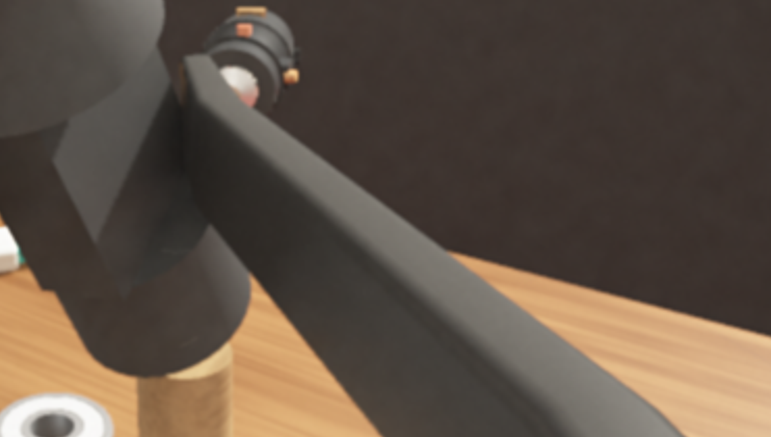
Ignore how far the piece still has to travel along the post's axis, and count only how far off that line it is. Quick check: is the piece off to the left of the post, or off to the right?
It's off to the left.

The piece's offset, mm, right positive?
-2.7 mm

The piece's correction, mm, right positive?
2.7 mm

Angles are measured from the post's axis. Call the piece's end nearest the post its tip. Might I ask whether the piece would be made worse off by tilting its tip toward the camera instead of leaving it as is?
No

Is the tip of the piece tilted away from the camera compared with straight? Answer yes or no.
yes

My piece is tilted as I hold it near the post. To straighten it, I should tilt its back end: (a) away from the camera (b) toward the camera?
a

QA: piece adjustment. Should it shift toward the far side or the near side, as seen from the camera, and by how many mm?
Far side, 3.3 mm

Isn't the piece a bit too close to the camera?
Yes

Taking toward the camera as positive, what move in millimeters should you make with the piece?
-3.3 mm

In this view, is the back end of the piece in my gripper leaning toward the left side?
Yes

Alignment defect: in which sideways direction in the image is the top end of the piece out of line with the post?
Left

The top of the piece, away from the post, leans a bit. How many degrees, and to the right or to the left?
16.5° to the left
